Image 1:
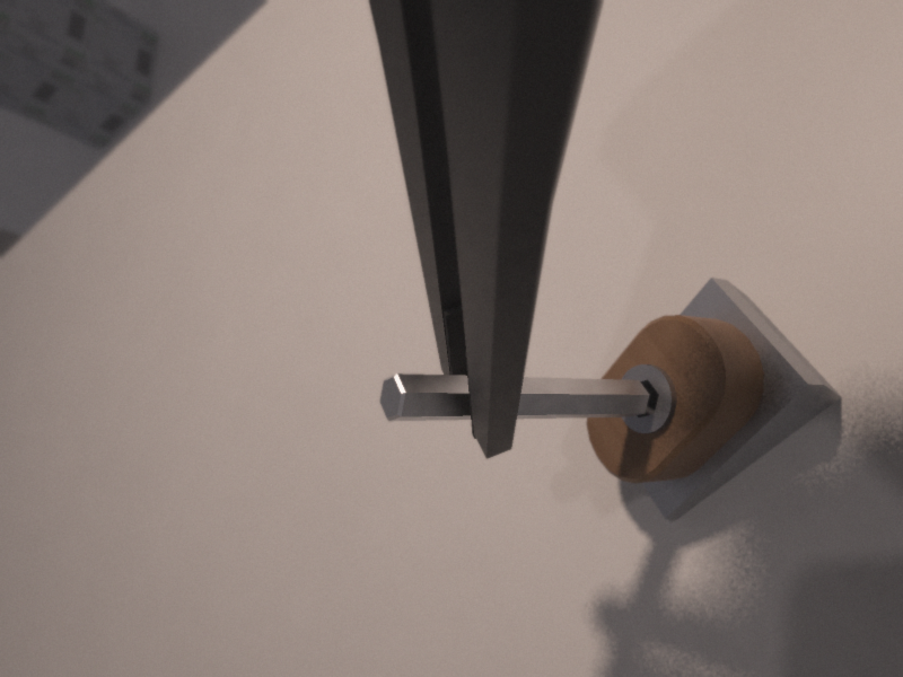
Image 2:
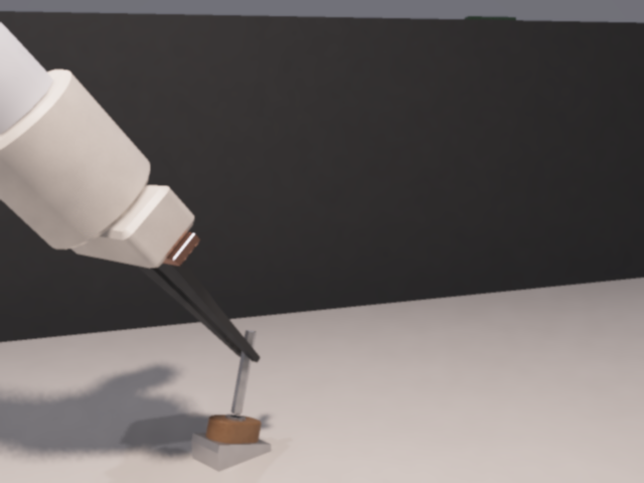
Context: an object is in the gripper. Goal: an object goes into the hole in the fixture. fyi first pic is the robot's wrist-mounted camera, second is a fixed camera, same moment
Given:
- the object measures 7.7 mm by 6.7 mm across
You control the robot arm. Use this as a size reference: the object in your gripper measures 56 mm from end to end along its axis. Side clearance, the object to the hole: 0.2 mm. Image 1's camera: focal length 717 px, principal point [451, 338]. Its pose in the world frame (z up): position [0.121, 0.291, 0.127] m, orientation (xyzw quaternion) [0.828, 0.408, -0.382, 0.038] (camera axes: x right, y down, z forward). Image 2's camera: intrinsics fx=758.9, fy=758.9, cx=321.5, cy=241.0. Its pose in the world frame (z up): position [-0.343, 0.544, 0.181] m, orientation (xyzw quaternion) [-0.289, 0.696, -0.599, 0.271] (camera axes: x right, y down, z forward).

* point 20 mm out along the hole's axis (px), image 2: [240, 387]
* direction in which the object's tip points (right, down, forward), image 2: [-0.17, 0.98, -0.06]
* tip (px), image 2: [236, 413]
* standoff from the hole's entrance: 2 mm
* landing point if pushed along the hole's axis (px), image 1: [643, 398]
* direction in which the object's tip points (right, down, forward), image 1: [0.82, 0.05, 0.57]
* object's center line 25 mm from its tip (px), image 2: [242, 376]
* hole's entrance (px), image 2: [235, 416]
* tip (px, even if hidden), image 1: [635, 398]
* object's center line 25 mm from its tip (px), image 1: [542, 398]

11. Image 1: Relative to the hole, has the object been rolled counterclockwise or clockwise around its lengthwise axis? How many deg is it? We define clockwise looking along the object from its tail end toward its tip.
0 degrees
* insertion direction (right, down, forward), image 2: [-0.17, 0.98, -0.06]
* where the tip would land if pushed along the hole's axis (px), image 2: [235, 416]
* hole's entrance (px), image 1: [643, 398]
